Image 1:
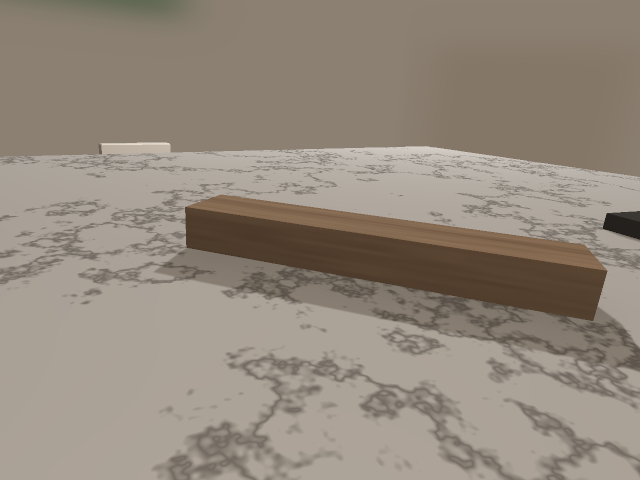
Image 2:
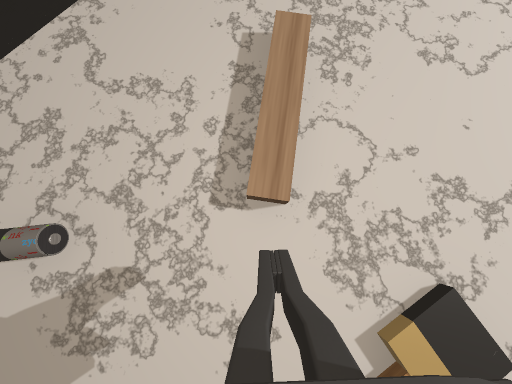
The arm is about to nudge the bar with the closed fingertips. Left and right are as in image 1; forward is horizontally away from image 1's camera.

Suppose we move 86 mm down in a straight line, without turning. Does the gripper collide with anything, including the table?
Yes.
